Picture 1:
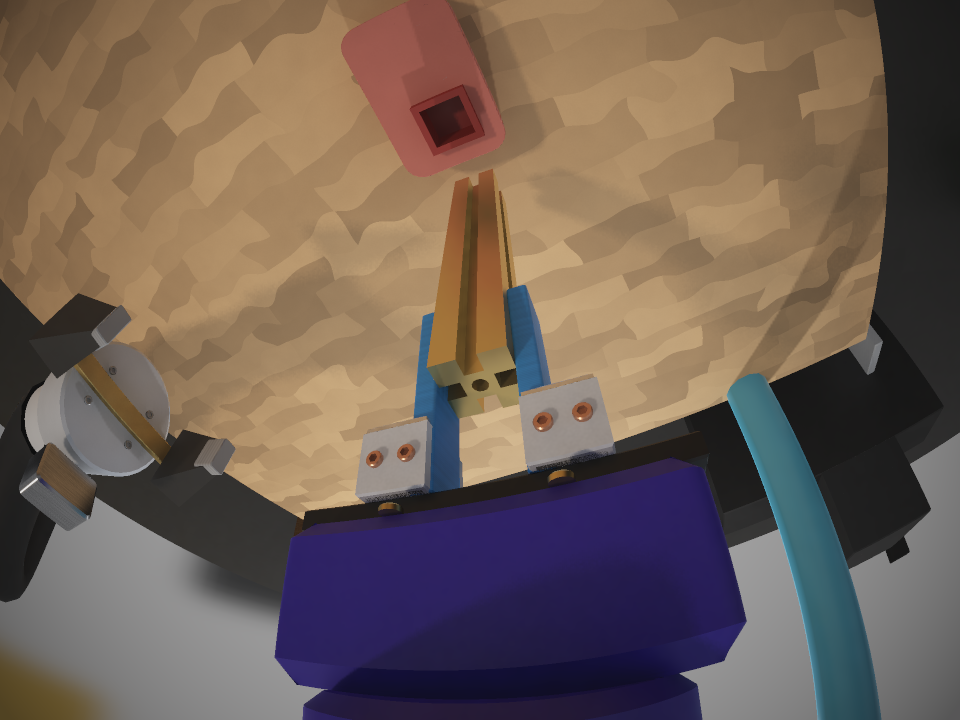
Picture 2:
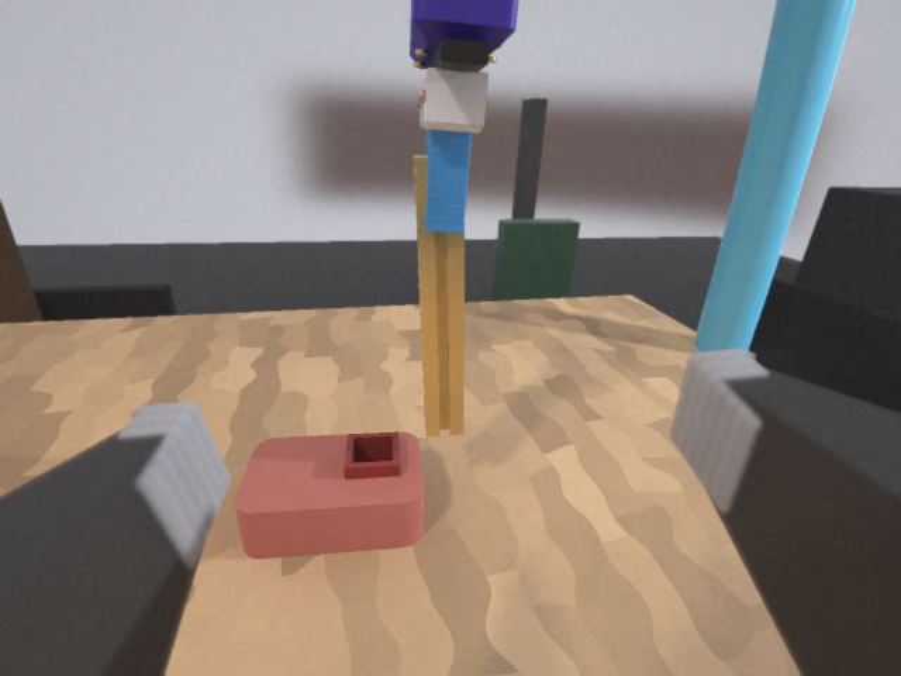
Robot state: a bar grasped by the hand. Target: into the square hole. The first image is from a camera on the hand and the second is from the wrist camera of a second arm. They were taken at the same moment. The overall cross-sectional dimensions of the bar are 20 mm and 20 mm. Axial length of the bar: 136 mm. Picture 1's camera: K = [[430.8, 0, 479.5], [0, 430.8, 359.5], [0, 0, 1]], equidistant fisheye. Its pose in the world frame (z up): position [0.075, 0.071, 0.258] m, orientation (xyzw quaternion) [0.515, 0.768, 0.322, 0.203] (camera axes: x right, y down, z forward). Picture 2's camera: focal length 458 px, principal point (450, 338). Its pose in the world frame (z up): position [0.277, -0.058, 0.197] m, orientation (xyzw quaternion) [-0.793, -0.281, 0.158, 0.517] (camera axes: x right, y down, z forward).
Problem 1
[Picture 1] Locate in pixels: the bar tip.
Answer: (480, 192)
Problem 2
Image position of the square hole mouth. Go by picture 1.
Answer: (447, 121)
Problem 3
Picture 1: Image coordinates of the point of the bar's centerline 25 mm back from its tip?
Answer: (480, 210)
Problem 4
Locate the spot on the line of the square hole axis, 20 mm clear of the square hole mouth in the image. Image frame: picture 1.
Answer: (445, 131)
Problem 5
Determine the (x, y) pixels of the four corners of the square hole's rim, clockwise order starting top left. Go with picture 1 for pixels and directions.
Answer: (418, 112), (458, 95), (475, 132), (437, 147)
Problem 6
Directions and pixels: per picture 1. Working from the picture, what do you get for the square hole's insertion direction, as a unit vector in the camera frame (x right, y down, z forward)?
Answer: [-0.02, -0.70, 0.71]
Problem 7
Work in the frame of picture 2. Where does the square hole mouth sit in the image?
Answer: (372, 448)
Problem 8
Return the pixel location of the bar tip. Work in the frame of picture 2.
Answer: (443, 424)
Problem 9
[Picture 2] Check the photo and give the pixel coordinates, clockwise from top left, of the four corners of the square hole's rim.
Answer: (353, 437), (392, 435), (393, 460), (351, 463)
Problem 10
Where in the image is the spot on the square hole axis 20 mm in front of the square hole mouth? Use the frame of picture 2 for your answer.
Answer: (371, 417)
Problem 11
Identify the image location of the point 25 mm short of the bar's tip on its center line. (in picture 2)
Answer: (442, 384)
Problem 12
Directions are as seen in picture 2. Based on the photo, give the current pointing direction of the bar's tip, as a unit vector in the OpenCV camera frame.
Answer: [0.01, 0.91, 0.42]
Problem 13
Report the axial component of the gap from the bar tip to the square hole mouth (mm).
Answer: 12.6
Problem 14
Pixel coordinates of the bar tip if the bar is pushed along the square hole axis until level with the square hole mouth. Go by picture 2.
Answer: (442, 443)
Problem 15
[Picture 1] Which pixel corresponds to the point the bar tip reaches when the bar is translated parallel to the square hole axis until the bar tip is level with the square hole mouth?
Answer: (480, 183)
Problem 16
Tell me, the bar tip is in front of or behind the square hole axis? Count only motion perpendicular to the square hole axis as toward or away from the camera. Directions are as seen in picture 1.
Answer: Behind
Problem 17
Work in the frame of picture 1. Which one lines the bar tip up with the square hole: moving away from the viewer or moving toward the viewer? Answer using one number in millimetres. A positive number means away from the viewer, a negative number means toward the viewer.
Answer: -33.8
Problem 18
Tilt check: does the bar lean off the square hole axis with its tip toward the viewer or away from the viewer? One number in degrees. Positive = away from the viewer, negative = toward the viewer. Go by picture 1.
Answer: +3
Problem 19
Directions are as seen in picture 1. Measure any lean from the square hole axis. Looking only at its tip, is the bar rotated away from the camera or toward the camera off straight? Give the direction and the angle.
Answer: Away from the camera, 3°
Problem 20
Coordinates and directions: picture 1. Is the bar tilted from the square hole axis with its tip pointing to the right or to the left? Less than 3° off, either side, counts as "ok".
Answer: ok
